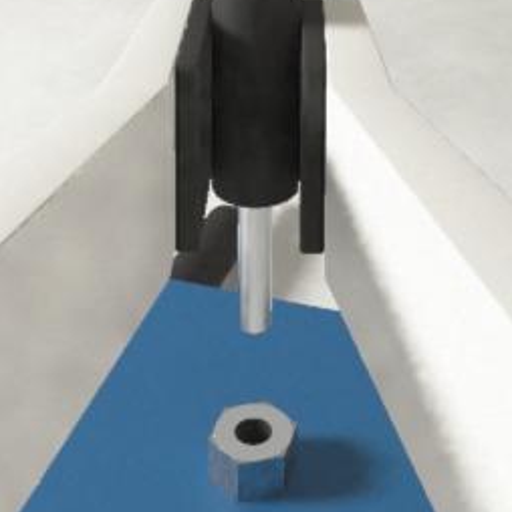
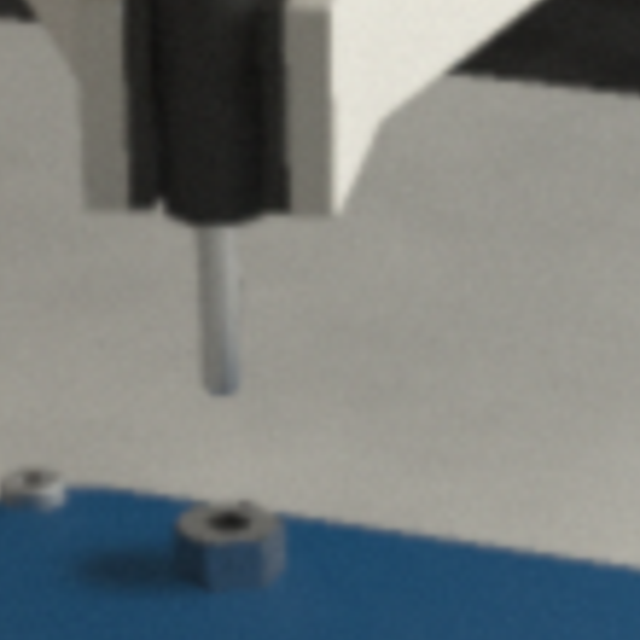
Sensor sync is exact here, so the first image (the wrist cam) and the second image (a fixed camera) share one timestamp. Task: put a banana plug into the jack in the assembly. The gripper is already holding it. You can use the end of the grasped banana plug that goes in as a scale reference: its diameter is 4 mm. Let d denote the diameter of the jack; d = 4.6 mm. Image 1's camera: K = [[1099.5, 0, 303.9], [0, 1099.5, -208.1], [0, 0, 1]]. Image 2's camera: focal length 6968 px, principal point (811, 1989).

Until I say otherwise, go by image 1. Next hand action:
It's lined up and straight, so slide it straight in.
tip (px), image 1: (254, 327)
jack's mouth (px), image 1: (253, 431)
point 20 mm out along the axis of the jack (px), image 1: (254, 278)
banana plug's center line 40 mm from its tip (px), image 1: (257, 3)
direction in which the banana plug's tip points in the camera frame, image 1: [-0.01, 0.99, 0.15]
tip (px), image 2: (222, 389)
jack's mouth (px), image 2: (228, 522)
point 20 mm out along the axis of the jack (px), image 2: (221, 325)
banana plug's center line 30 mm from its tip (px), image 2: (211, 83)
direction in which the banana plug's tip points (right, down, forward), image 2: [-0.01, 0.82, 0.58]
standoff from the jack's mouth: 14 mm
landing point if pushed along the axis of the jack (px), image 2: (227, 523)
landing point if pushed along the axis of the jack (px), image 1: (253, 430)
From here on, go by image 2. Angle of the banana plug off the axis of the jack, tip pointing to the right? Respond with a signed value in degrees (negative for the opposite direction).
0
